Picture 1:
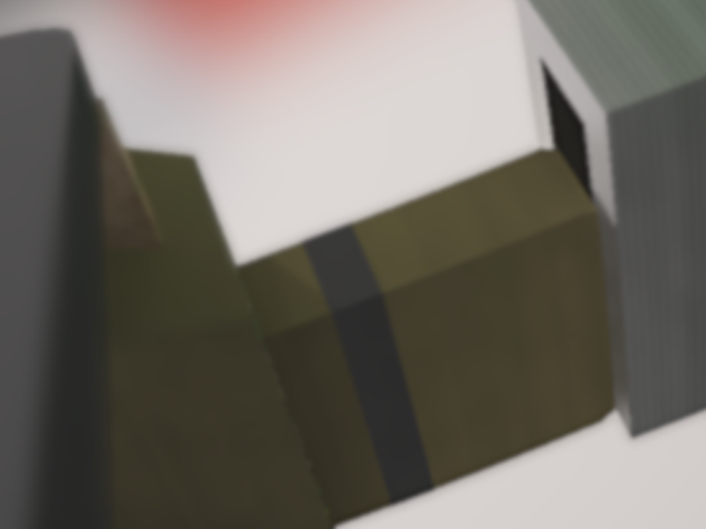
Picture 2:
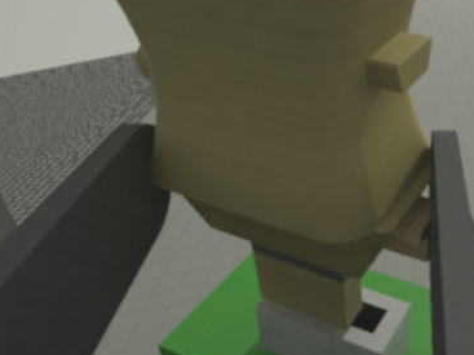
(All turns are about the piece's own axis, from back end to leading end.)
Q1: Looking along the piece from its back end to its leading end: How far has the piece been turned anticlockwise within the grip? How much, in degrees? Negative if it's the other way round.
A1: -25
